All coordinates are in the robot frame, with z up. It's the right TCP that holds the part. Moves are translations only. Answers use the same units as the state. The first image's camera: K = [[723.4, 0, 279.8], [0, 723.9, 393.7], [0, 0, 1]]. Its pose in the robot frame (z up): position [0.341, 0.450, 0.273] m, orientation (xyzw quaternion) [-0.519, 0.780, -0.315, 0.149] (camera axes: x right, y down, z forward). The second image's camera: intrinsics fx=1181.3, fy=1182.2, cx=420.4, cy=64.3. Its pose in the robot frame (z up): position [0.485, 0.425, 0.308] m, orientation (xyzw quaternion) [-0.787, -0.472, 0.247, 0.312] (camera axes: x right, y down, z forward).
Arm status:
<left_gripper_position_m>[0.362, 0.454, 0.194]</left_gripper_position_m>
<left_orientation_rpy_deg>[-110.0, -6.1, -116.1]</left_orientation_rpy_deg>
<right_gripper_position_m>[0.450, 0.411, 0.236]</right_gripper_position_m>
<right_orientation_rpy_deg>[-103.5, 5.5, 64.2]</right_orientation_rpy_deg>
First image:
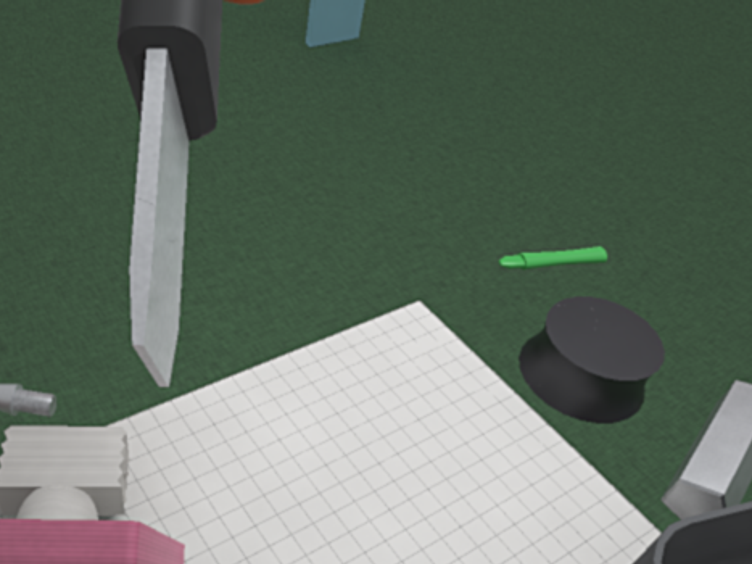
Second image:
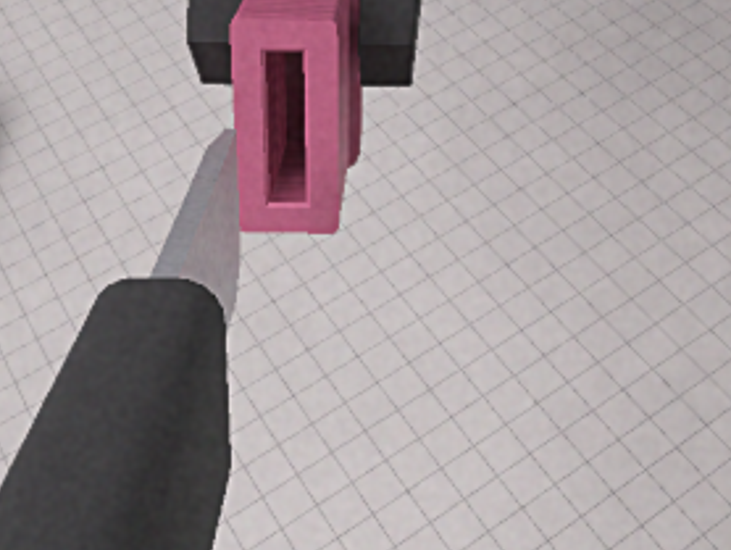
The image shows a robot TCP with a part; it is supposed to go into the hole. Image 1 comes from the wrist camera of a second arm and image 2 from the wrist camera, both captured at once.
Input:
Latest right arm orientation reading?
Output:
[-103.5, 5.5, 64.2]
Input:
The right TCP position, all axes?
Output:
[0.450, 0.411, 0.236]
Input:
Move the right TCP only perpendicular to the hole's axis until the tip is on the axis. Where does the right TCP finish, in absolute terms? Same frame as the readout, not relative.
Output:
[0.452, 0.414, 0.236]
